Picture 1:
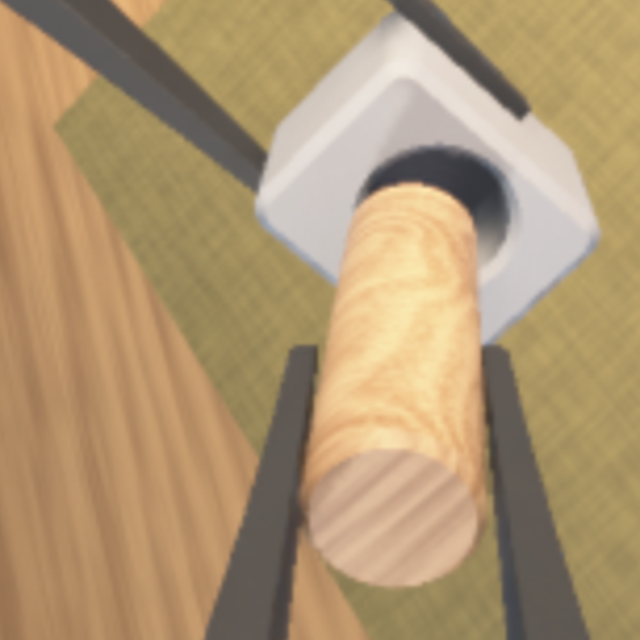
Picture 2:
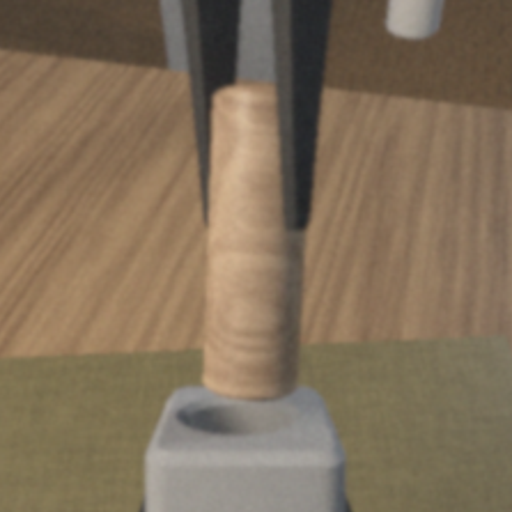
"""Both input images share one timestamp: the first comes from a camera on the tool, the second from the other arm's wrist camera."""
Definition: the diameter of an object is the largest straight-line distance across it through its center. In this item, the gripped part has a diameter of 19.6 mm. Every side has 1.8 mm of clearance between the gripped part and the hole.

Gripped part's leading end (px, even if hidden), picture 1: (411, 240)
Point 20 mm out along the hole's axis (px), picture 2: (238, 320)
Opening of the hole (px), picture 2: (238, 413)
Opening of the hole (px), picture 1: (436, 222)
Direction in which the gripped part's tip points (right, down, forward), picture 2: [-0.04, 0.99, 0.13]
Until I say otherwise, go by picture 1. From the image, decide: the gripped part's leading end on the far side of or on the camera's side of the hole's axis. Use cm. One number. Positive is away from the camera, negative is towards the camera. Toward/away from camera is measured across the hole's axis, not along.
-0.02
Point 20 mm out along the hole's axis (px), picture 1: (440, 286)
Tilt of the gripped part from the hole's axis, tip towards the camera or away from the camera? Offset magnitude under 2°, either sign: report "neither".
neither
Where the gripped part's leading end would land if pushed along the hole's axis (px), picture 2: (250, 417)
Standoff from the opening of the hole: 0.62 cm
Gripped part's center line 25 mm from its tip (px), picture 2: (256, 267)
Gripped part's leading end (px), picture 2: (250, 388)
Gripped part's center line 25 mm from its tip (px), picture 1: (405, 332)
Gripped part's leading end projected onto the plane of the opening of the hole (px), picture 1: (411, 221)
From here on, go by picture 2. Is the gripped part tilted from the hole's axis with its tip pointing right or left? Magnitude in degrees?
2° left
